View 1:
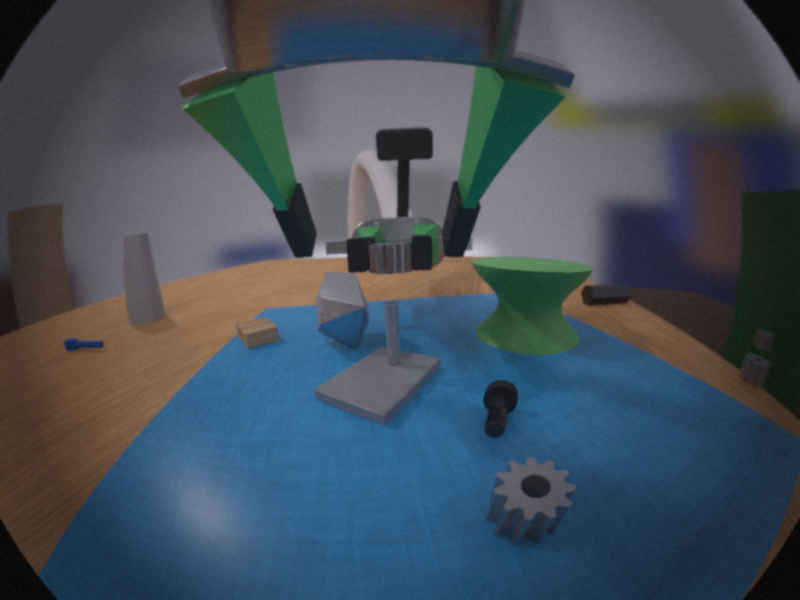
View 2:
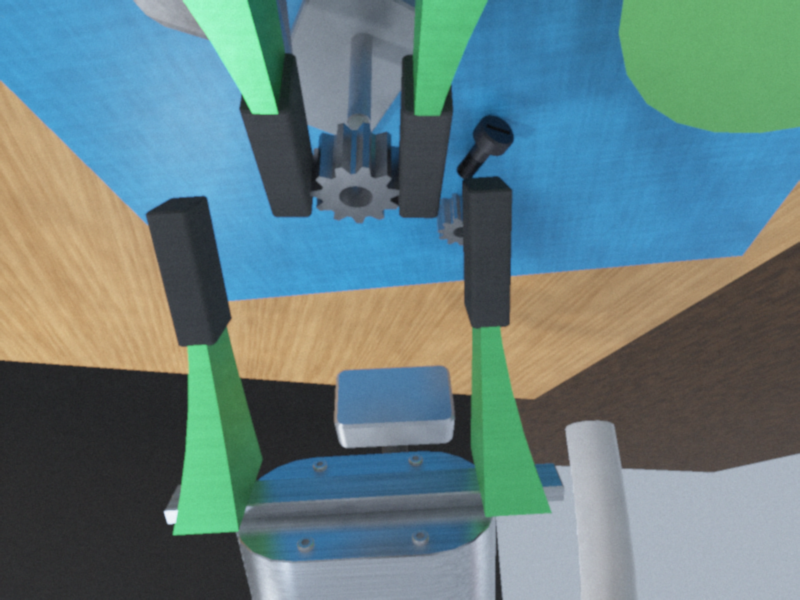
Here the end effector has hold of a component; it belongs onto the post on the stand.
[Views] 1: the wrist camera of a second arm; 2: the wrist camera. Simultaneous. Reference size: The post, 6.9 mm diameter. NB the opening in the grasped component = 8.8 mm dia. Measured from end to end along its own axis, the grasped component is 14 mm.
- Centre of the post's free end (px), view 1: [391, 302]
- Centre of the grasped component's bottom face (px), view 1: [390, 271]
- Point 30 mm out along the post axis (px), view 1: [388, 244]
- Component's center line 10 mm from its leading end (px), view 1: [390, 252]
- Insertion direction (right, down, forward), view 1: [0.03, 0.97, 0.24]
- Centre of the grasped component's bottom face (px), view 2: [357, 154]
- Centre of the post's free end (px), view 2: [359, 123]
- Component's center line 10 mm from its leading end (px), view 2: [356, 183]
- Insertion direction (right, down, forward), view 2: [-0.01, -0.89, 0.45]
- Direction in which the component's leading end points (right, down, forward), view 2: [-0.01, -0.89, 0.45]
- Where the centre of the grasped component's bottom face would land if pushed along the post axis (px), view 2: [358, 111]
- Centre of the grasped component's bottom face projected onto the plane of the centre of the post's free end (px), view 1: [392, 300]
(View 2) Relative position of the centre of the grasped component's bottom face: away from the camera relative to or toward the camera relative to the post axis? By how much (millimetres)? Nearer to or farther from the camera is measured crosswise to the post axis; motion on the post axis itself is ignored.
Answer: Toward, 5 mm
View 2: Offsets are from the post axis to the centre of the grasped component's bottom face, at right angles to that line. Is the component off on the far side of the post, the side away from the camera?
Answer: No
